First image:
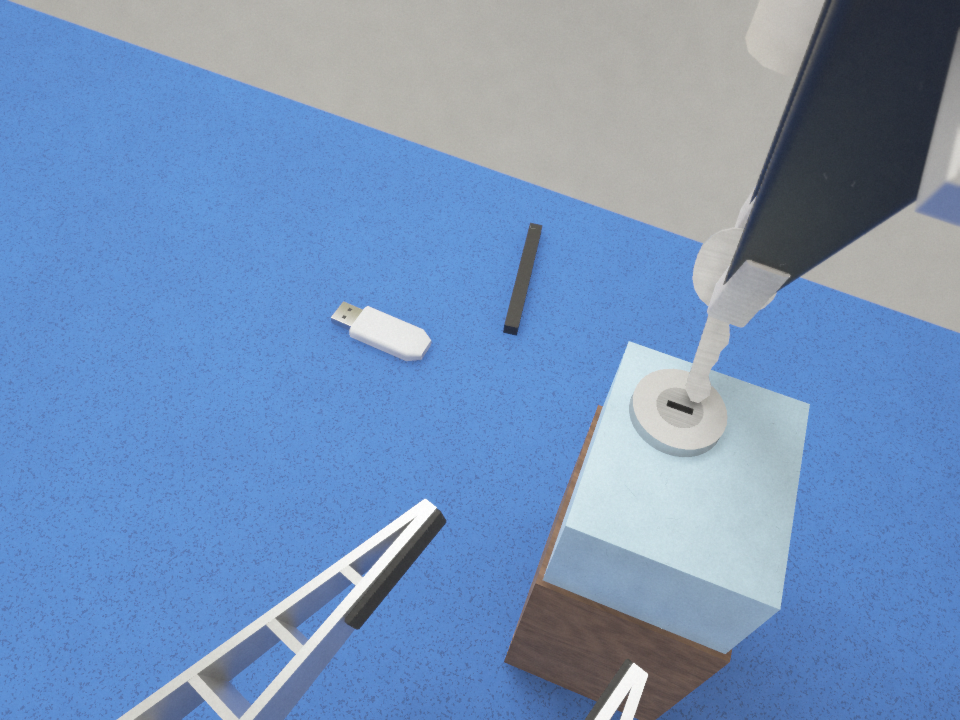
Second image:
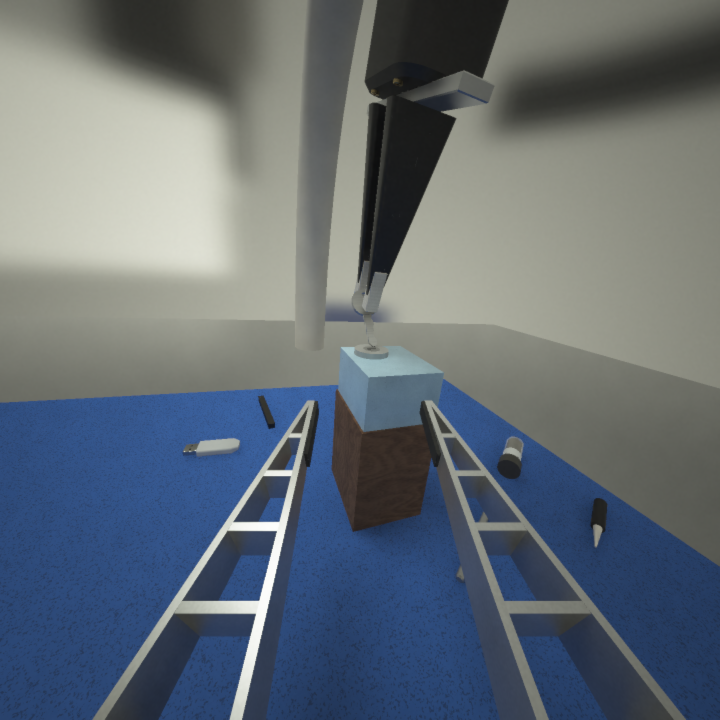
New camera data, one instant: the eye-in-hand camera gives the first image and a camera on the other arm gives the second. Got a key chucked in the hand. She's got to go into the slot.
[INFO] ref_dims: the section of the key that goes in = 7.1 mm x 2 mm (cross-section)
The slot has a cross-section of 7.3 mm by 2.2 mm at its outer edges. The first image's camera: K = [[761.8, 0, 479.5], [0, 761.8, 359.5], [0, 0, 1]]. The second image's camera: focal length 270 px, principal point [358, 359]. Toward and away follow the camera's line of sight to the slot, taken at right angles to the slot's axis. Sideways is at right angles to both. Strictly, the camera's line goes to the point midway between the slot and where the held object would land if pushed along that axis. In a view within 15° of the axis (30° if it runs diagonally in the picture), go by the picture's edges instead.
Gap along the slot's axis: 0.001 m
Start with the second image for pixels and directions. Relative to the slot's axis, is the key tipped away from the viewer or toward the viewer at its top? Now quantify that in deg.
30° away
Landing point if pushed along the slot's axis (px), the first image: [693, 402]
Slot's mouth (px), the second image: [371, 348]
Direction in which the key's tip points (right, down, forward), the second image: [0.18, 0.96, -0.21]
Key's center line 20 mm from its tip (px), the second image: [369, 322]
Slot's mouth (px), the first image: [679, 407]
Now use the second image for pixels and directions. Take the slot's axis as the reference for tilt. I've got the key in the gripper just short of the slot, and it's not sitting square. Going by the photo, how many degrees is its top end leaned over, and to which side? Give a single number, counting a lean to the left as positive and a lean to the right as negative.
17°
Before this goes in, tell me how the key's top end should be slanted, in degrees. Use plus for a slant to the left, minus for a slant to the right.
-17°
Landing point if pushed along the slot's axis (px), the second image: [373, 347]
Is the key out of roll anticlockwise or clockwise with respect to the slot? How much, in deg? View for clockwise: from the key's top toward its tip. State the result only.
0°
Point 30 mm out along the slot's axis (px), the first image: [716, 340]
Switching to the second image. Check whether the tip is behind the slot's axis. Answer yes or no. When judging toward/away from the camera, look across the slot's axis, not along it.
Yes
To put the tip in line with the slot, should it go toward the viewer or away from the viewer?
Toward
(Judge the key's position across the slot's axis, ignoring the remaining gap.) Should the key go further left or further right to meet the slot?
left
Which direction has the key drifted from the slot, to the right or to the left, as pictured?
It has drifted to the right.
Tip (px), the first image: [694, 400]
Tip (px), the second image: [373, 346]
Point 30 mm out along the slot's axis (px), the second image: [375, 309]
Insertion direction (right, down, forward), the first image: [-0.08, 0.59, 0.80]
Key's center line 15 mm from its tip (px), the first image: [711, 350]
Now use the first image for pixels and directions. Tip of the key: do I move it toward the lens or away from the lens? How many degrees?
Away from the lens, 33°
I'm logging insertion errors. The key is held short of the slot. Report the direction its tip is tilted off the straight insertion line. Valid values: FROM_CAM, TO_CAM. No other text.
TO_CAM
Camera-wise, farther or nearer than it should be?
Farther
